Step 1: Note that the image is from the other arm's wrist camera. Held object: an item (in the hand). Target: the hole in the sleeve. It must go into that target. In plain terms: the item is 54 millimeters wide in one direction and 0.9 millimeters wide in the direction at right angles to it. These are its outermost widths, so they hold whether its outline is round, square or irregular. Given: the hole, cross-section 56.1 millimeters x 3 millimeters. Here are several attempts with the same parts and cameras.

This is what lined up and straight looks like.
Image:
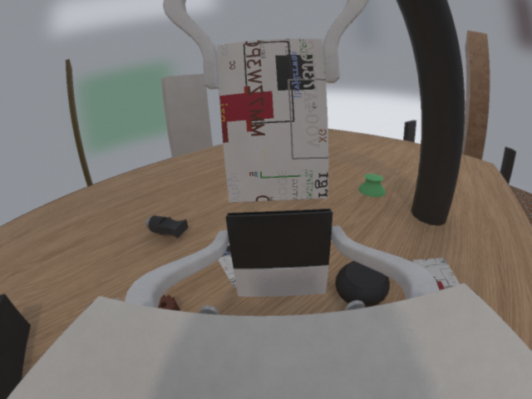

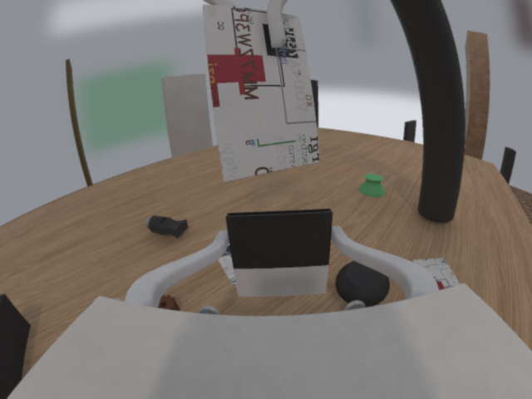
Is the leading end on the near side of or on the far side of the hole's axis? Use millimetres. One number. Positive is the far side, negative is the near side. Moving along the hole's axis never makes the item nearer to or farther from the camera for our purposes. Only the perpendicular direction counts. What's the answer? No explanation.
-8.0
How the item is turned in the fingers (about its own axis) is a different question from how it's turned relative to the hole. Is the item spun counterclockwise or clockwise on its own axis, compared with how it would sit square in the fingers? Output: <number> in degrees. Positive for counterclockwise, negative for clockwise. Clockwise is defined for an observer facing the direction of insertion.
30.4
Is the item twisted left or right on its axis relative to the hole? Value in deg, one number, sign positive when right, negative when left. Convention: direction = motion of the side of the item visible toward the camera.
30.4
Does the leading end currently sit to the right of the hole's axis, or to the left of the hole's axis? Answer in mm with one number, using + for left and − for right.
-0.2
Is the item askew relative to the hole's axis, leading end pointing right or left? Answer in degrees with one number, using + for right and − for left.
4.0
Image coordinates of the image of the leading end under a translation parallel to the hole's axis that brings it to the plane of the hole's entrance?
[279, 218]
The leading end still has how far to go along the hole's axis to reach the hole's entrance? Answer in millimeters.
24.8 mm

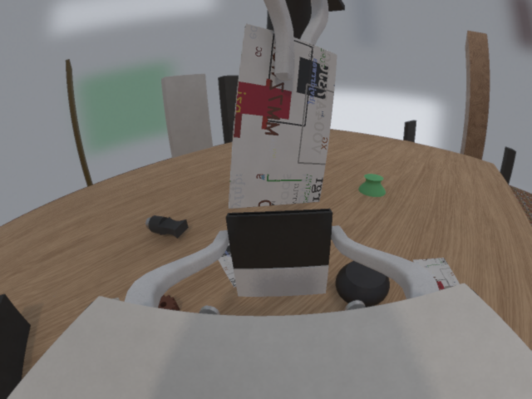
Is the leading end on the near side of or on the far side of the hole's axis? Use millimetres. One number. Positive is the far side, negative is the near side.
-5.5
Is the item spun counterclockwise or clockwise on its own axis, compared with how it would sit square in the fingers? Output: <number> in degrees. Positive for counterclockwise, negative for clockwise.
-28.3
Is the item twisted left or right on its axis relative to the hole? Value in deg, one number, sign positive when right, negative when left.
28.9
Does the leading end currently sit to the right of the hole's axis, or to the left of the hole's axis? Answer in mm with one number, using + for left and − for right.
-0.2
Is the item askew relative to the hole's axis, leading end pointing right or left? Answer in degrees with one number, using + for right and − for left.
-8.9
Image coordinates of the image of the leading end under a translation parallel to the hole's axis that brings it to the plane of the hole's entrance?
[279, 216]
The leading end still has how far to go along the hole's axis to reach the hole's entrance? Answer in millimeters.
6.4 mm

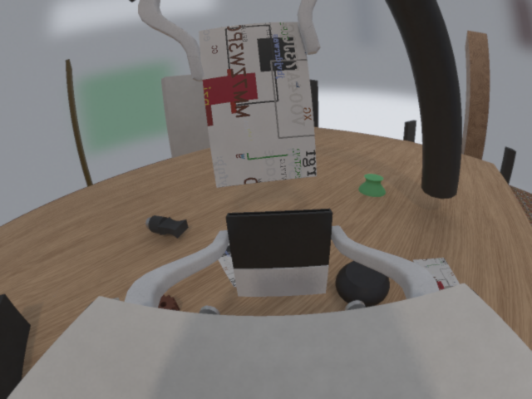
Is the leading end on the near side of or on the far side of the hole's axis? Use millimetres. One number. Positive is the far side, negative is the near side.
0.7
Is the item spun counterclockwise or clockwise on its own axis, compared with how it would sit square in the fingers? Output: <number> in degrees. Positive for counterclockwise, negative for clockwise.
6.1
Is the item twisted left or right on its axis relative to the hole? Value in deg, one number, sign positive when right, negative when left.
6.1
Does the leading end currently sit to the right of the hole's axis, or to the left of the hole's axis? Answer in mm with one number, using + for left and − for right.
5.6
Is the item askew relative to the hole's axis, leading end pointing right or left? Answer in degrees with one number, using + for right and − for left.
2.3
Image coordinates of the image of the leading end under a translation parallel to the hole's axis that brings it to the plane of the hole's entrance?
[268, 212]
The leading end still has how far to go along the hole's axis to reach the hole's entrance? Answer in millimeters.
17.5 mm

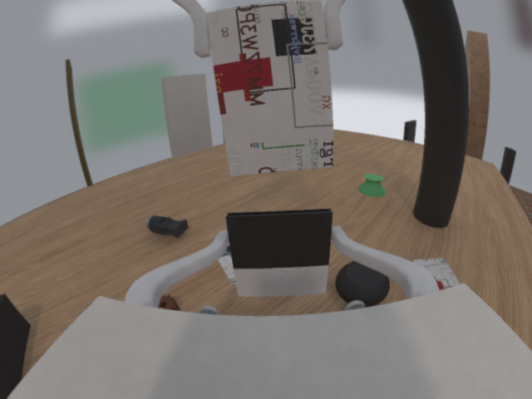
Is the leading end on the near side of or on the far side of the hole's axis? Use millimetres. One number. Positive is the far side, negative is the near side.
-0.7
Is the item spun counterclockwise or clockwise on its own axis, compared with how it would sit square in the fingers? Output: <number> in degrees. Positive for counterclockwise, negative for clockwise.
0.2
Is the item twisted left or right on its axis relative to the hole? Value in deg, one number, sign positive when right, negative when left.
0.0
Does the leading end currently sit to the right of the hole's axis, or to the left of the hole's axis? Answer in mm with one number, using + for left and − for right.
-2.7
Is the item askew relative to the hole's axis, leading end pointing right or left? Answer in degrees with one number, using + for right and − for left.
2.5
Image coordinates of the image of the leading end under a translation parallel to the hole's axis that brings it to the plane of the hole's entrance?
[283, 212]
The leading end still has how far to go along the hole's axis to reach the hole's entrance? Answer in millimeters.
23.0 mm

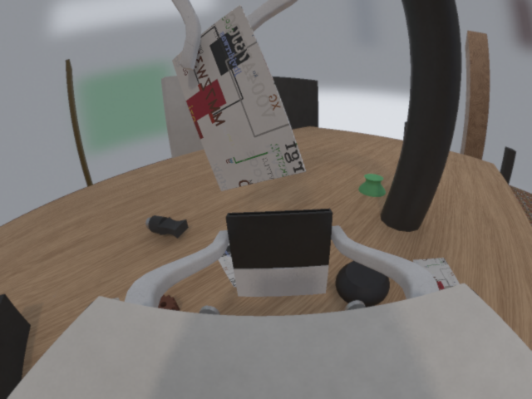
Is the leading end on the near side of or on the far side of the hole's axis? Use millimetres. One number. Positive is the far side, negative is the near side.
-3.5
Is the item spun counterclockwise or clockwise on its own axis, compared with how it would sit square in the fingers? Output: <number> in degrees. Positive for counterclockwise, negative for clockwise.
-28.8
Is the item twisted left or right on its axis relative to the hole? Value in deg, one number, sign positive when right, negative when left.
-28.0
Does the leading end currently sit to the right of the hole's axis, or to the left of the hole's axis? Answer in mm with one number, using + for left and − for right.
10.2
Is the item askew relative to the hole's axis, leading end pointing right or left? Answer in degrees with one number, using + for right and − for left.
16.6
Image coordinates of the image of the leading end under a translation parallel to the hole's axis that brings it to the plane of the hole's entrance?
[260, 215]
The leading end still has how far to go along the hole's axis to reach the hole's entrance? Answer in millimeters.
18.4 mm
